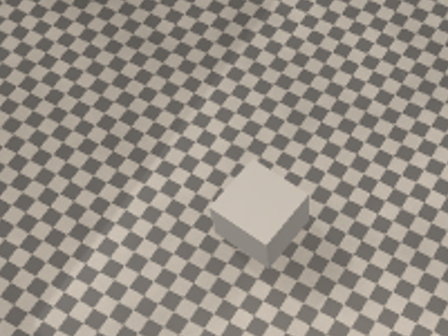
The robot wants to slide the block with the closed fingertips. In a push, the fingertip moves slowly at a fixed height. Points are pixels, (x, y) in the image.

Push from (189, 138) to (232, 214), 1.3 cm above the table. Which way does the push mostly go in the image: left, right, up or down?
down

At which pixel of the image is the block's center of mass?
(260, 214)

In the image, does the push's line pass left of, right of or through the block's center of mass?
Left of it

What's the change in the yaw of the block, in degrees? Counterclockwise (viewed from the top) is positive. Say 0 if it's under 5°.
27
